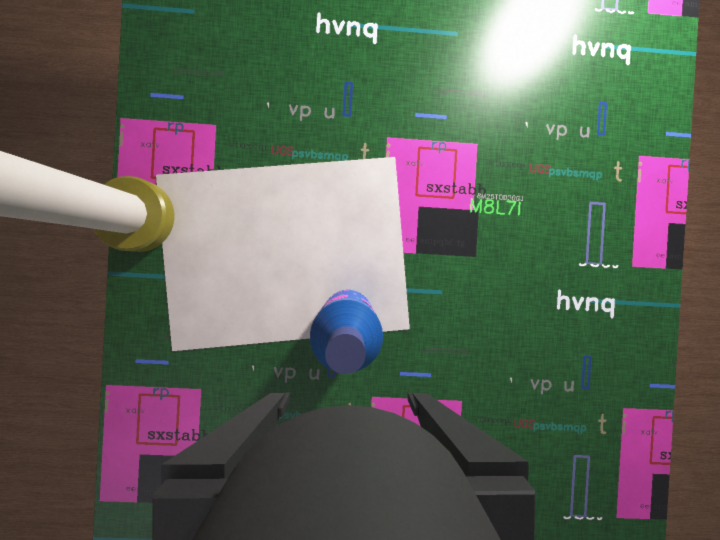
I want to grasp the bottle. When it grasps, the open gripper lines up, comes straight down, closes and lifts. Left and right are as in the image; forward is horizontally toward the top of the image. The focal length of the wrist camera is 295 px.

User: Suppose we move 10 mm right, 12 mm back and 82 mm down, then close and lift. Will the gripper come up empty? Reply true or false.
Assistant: true

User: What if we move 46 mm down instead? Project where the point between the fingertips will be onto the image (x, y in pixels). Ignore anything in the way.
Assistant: (349, 365)

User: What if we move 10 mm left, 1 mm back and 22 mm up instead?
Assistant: (324, 421)
